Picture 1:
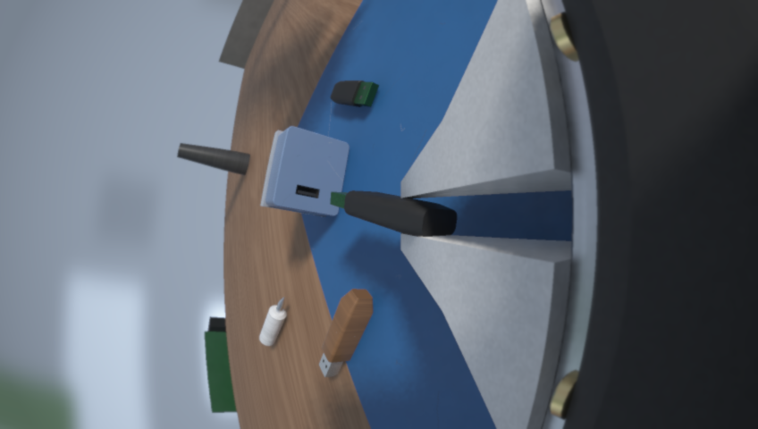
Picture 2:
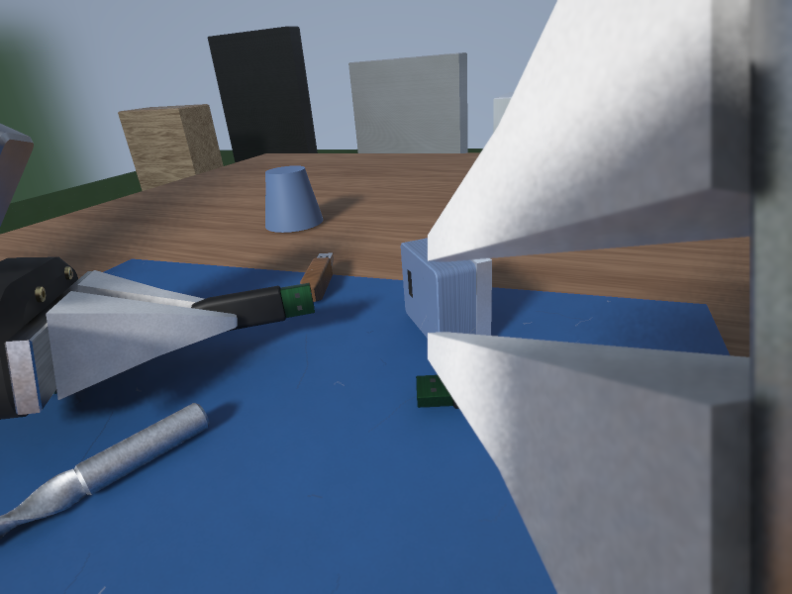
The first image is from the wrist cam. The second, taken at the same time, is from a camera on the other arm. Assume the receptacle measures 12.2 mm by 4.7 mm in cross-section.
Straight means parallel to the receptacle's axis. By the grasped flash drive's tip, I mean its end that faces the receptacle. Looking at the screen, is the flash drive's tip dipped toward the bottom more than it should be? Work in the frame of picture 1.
No

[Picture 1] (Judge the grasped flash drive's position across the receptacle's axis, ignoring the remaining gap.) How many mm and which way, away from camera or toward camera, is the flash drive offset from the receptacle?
2.2 mm toward the camera.

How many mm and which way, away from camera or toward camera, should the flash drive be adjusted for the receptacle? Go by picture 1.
2.2 mm away from the camera.

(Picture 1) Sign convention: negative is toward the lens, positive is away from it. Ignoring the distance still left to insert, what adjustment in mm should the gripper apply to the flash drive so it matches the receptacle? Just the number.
2.2

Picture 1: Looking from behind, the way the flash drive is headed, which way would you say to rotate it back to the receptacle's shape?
Clockwise.

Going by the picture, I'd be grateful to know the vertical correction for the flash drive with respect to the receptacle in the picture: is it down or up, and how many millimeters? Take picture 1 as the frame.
Up, 3.5 mm

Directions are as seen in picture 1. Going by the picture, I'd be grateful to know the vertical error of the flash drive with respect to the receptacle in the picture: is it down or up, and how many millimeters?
Down, 3.5 mm
